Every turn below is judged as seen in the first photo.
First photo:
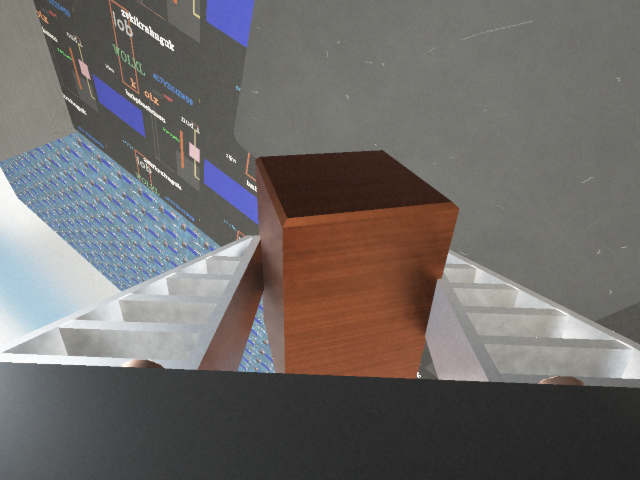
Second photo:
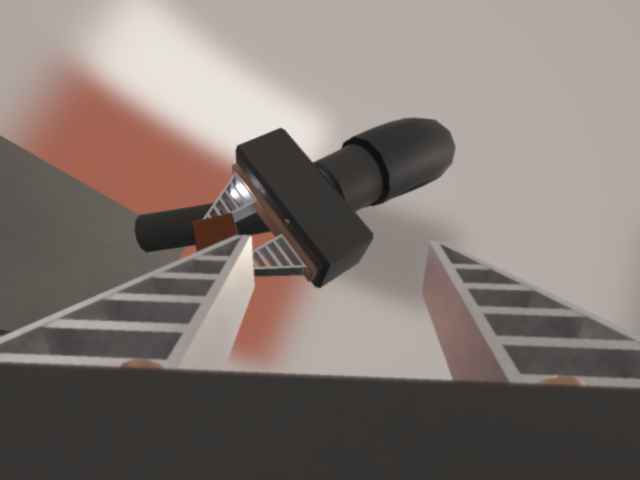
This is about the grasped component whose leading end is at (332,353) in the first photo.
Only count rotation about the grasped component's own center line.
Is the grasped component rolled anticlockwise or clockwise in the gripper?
anticlockwise
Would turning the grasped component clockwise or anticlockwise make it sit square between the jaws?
clockwise
